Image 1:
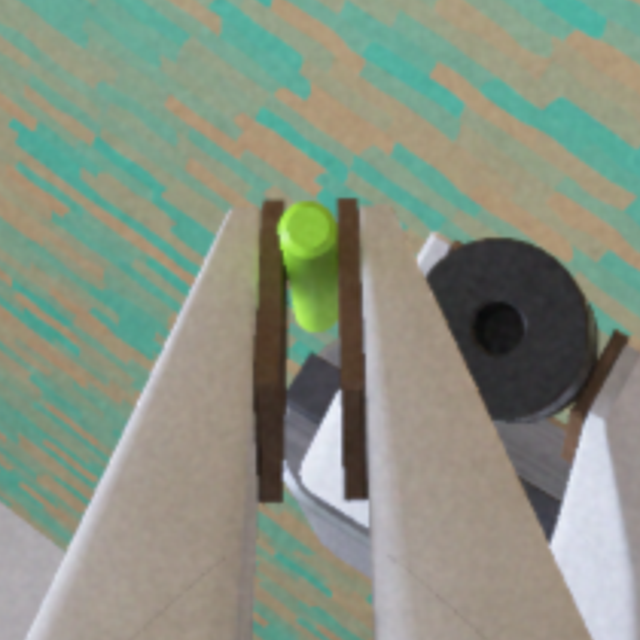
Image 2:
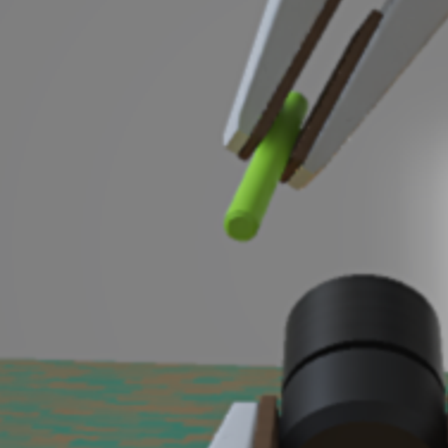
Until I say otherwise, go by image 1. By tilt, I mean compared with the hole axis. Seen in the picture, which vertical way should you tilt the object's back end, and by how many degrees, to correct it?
Down, 4.2°

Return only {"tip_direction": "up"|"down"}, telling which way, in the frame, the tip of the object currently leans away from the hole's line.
{"tip_direction": "down"}

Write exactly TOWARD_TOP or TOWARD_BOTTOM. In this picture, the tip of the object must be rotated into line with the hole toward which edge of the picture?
TOWARD_TOP

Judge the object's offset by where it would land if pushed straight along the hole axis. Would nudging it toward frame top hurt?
Yes

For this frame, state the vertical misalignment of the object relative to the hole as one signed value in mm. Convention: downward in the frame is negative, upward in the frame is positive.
+1.1 mm

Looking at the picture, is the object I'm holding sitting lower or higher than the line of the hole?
higher

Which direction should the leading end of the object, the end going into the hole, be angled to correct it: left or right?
right

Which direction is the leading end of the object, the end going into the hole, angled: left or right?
left

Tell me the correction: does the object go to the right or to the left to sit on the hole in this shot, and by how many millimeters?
To the right, 17.3 millimeters

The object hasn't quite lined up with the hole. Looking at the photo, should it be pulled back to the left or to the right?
It should be pulled back to the right.
